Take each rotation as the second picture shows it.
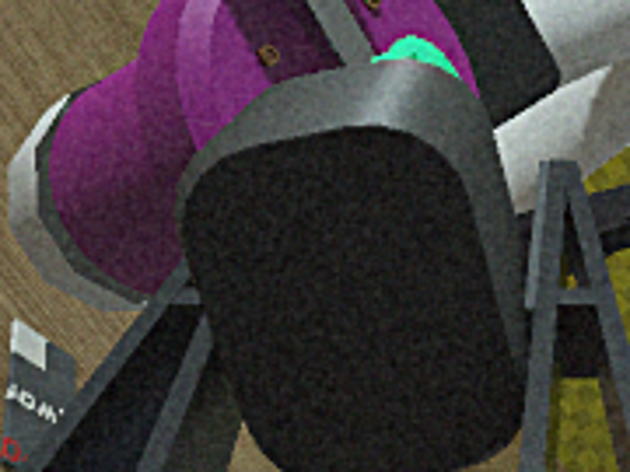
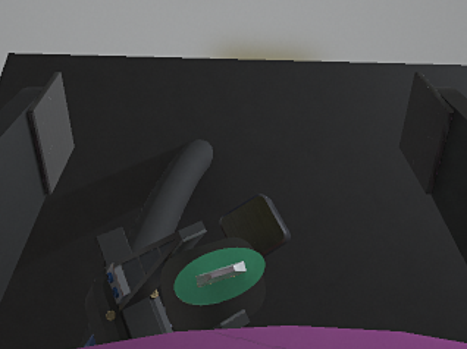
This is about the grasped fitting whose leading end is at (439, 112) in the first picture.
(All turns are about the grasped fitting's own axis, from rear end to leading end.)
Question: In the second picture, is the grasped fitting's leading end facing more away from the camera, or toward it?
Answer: Toward
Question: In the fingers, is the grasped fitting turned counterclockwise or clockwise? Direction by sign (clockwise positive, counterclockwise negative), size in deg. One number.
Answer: 11.3
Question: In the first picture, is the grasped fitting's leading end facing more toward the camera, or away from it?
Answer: Away
